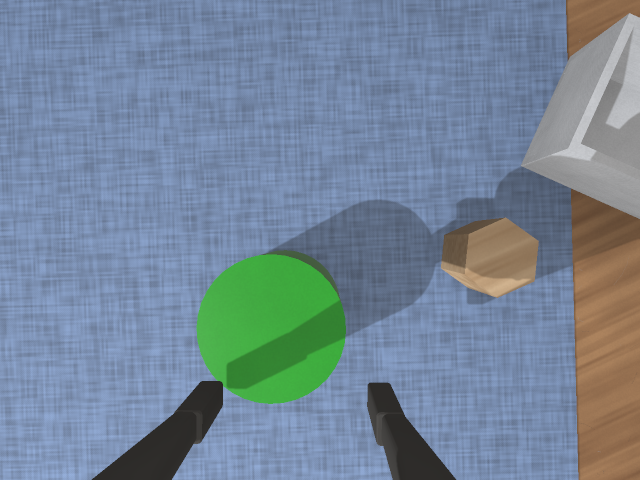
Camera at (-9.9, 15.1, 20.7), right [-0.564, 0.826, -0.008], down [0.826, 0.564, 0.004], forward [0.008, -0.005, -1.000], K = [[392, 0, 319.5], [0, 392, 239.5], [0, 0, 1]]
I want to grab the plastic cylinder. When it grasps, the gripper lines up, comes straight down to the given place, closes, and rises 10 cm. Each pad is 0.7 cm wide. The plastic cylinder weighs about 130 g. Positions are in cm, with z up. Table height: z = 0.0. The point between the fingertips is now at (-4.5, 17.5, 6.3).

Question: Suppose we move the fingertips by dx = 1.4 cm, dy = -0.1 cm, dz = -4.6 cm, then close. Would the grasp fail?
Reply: Yes

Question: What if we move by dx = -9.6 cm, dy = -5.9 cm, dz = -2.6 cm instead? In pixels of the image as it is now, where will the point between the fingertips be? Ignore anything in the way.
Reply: (311, 110)

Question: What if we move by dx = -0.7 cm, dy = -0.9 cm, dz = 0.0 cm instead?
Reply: (285, 364)

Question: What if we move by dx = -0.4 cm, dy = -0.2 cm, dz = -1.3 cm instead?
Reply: (298, 371)

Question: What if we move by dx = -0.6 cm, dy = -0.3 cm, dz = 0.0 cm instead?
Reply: (297, 377)
